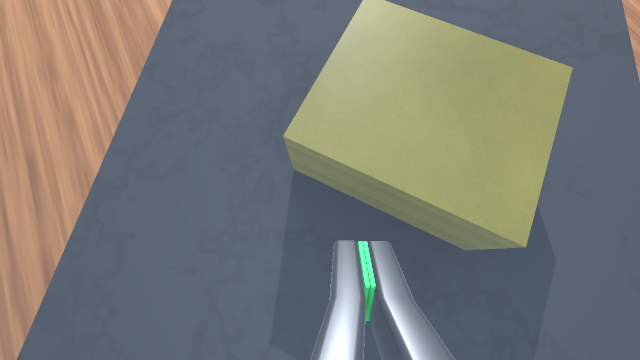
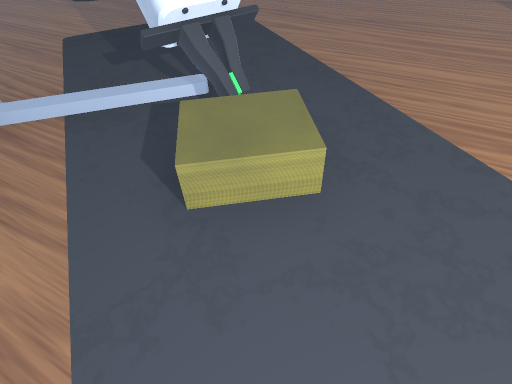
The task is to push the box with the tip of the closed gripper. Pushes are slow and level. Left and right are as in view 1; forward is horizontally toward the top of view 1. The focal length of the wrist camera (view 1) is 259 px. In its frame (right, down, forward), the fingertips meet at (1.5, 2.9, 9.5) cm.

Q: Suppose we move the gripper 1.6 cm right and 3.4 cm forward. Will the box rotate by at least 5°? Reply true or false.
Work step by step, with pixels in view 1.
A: The push goes from (360, 258) to (395, 171).
In view 1, it goes mostly up.
The center of mass is at (416, 124). Projected to the push's height, it's at (419, 120).
The push's line passes through the center of mass.
Pushing up, through the center of mass, slides it with almost no turn.
Answer: false
